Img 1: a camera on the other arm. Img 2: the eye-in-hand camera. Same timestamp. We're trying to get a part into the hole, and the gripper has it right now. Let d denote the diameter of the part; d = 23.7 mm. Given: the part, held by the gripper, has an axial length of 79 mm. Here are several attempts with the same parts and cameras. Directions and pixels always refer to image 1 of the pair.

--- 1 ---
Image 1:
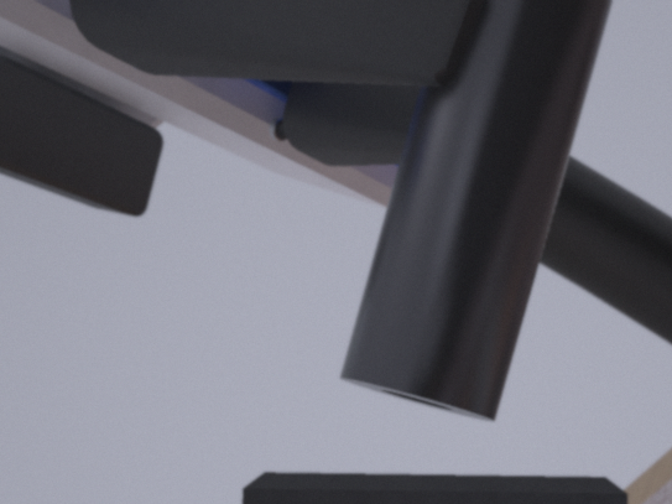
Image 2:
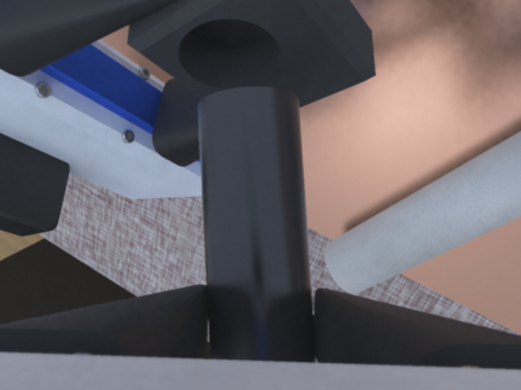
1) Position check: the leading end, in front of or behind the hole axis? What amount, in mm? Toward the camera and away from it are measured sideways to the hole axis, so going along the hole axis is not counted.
2.3 mm behind
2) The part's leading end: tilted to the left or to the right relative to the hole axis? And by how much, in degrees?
15 degrees left
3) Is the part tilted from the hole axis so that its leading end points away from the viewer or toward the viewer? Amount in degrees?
7 degrees away
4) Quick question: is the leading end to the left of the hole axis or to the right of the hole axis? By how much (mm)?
4.4 mm right

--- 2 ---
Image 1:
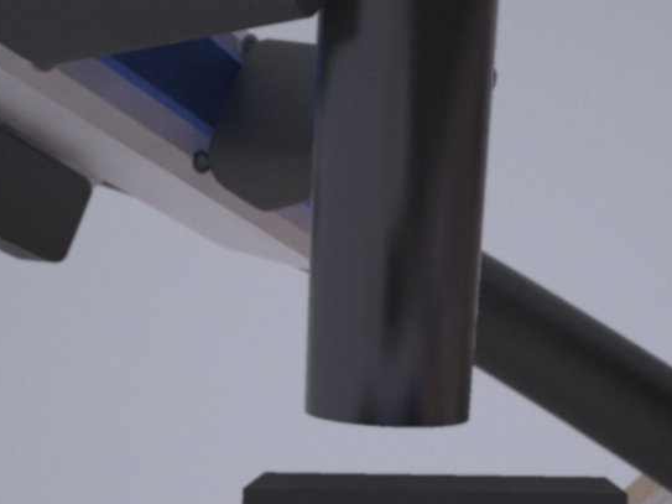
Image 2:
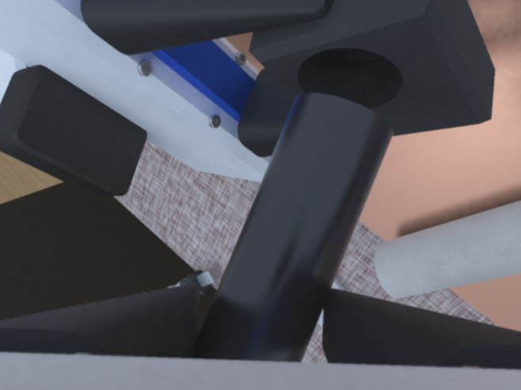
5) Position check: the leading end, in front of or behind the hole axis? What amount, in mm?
0.0 mm
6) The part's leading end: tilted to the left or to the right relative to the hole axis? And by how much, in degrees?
2 degrees left
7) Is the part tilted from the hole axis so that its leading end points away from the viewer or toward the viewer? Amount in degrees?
16 degrees away
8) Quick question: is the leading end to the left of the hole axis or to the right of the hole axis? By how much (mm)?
0.1 mm right

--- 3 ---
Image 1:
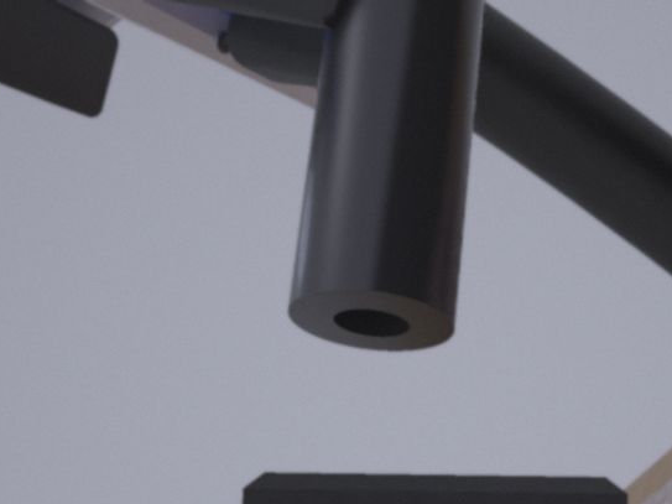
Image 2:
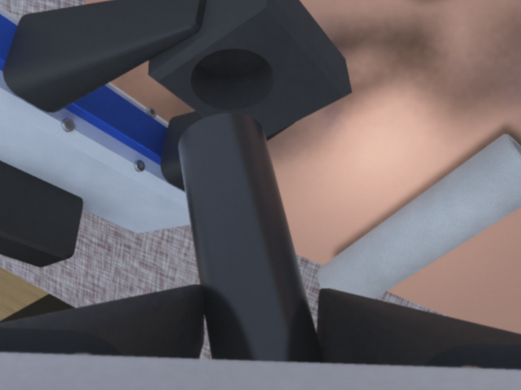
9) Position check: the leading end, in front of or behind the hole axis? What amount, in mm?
3.0 mm in front
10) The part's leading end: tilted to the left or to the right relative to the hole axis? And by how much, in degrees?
5 degrees left
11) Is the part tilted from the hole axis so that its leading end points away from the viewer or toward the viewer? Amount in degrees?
6 degrees toward
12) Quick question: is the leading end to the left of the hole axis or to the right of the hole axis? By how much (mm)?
2.4 mm left

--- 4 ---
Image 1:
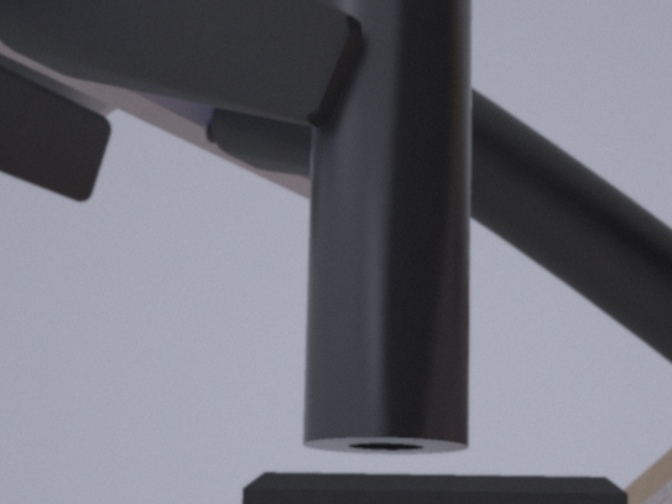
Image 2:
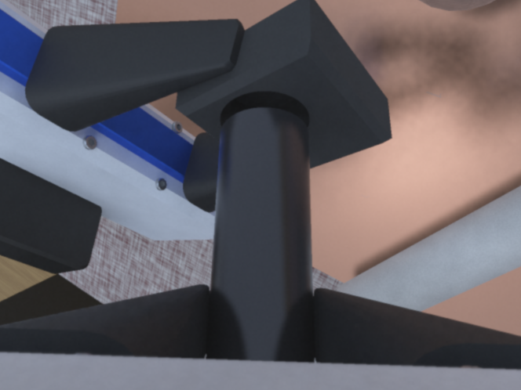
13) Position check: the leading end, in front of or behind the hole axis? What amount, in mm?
0.0 mm
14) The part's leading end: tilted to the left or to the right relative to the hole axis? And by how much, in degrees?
0 degrees
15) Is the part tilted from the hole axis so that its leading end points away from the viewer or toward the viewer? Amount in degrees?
0 degrees
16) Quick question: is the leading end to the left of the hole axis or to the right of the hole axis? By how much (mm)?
0.0 mm

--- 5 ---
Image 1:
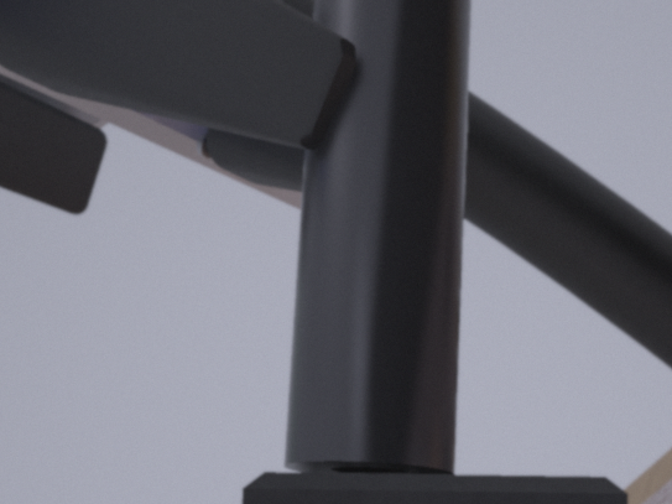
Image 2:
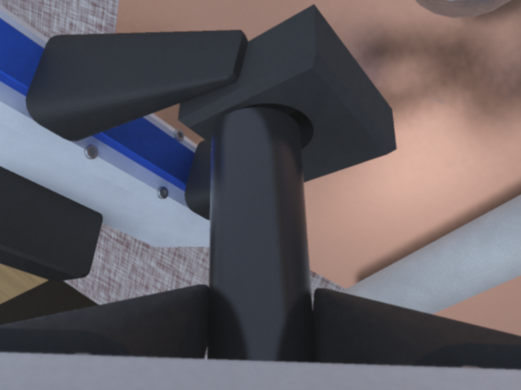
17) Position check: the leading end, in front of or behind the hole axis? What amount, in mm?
2.4 mm in front
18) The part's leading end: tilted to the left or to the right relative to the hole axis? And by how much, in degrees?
2 degrees left
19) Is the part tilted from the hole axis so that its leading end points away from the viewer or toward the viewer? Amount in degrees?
2 degrees toward
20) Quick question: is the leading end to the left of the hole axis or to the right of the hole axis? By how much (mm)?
2.2 mm left
